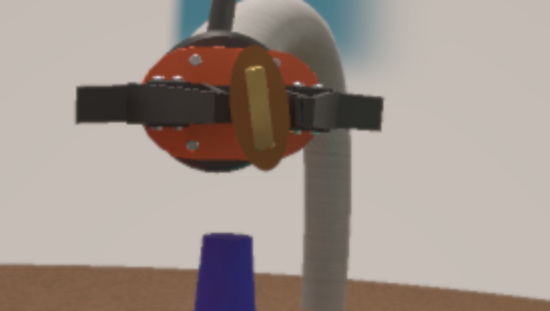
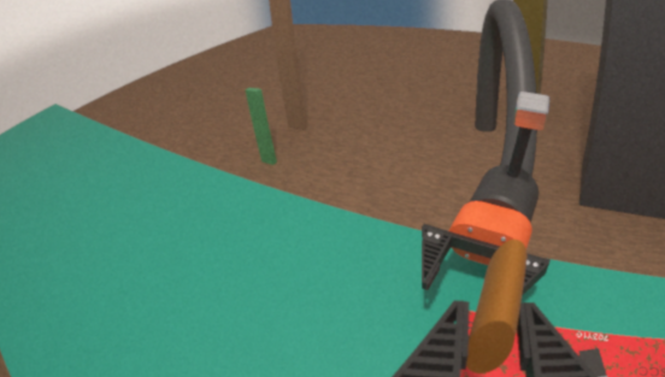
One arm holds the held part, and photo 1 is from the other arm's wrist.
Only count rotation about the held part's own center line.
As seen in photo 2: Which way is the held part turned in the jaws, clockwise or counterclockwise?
clockwise

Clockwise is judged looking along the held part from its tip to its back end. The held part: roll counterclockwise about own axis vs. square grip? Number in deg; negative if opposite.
9.9

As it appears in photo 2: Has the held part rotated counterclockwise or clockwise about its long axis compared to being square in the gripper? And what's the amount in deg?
9.9 deg clockwise

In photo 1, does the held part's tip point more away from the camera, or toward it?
toward

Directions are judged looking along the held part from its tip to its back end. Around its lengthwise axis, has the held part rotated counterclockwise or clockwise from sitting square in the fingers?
counterclockwise

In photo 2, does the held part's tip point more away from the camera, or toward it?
away
